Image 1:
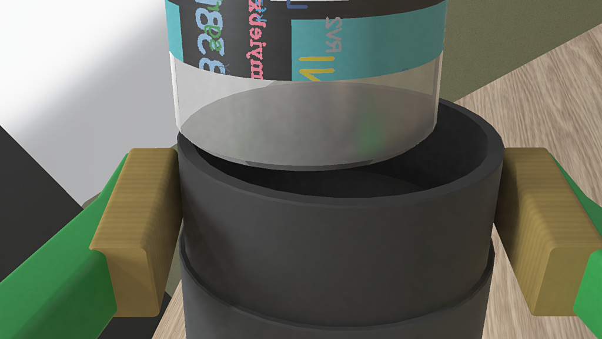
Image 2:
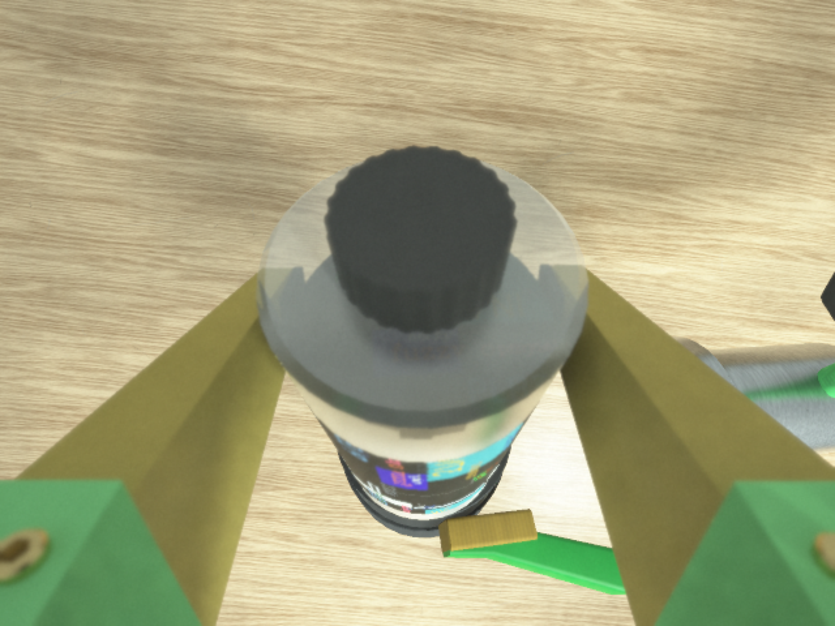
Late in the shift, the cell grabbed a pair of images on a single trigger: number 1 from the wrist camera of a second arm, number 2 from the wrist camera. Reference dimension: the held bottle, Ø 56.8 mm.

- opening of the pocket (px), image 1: (339, 129)
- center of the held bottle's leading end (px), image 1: (305, 120)
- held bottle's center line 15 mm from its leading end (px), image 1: (305, 53)
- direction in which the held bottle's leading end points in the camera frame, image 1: [0.00, 0.90, 0.43]
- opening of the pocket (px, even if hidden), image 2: (423, 422)
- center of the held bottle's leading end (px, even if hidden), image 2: (422, 440)
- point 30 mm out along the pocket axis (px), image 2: (423, 396)
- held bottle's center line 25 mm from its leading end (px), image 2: (421, 421)
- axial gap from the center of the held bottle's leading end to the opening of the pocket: 1.7 mm
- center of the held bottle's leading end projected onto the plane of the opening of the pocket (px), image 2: (422, 441)
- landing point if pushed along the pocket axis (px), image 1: (305, 127)
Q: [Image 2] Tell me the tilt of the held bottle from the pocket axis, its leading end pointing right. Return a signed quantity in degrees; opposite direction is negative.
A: 0
